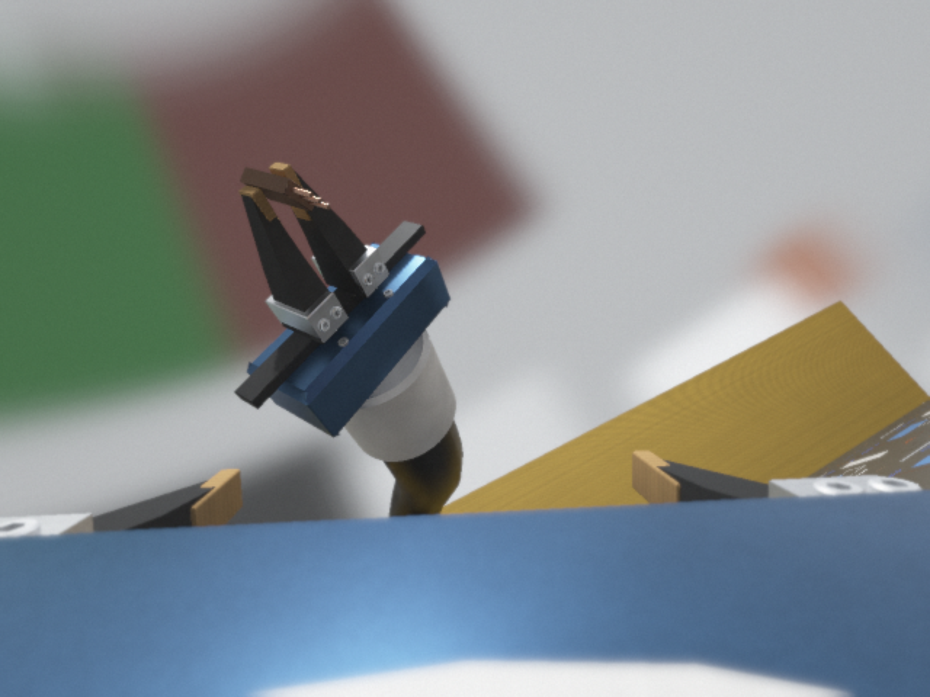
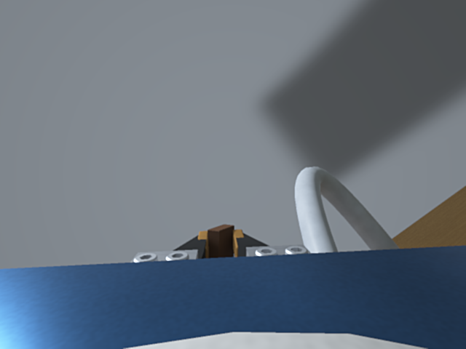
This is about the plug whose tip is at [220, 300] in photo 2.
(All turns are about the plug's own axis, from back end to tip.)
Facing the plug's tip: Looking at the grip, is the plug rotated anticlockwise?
Yes

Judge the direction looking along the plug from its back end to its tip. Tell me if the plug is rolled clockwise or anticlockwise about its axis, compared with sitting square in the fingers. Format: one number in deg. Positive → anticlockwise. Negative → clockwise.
-28.6

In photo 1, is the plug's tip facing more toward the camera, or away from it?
Toward

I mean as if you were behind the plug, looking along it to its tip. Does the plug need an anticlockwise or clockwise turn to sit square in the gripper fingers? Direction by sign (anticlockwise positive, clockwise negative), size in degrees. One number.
28.6

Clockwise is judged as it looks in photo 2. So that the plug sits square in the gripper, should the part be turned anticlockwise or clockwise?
Anticlockwise

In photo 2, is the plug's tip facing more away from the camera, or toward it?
Away
